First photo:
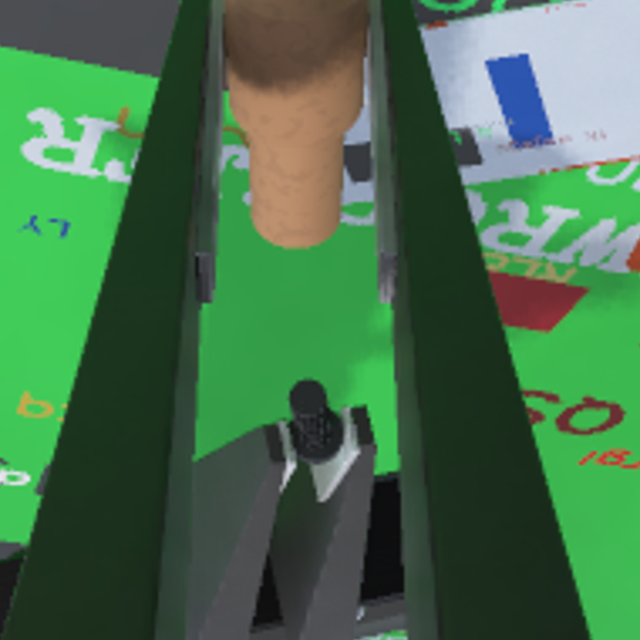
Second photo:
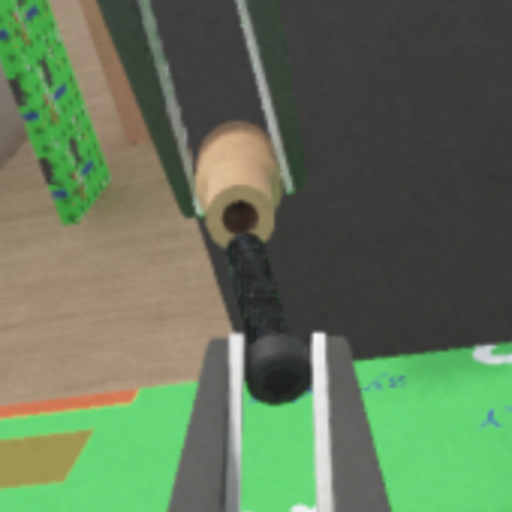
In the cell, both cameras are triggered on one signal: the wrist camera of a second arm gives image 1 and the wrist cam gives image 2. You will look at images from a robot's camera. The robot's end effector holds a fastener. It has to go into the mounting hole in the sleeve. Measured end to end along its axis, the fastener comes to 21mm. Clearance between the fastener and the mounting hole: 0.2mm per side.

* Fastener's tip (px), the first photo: [307, 397]
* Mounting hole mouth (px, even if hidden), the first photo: [296, 211]
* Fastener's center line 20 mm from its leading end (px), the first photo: [316, 435]
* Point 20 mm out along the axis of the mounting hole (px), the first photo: [296, 337]
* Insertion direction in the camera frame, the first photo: [0.00, -0.69, -0.72]
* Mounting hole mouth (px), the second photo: [240, 218]
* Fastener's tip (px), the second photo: [244, 247]
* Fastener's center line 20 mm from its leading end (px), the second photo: [278, 375]
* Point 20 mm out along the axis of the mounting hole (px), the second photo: [242, 269]
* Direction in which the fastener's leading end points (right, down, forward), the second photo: [-0.17, -0.63, 0.76]
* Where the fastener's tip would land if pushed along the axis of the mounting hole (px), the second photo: [241, 186]
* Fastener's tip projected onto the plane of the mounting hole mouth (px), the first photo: [309, 245]

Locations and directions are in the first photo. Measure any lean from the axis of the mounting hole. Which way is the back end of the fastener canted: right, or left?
It's canted right.

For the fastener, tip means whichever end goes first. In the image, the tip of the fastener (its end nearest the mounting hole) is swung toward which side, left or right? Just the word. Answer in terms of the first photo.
left

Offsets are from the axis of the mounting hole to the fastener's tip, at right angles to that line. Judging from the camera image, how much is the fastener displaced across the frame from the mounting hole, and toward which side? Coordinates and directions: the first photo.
1.1 mm toward the right

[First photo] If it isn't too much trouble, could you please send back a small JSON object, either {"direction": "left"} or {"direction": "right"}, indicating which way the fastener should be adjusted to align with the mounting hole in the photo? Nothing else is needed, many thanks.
{"direction": "left"}

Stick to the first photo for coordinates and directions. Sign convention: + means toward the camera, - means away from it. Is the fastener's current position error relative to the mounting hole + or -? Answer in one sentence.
The error is +.

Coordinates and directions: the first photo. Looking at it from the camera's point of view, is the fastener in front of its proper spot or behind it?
front

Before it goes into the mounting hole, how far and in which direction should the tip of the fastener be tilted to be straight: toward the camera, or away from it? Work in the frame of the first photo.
20° away from the camera

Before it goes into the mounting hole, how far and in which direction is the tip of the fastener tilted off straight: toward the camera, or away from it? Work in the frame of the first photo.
20° toward the camera

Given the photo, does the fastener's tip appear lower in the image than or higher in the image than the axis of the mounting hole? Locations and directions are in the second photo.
Higher

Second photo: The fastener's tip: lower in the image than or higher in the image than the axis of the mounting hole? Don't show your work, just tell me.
Higher
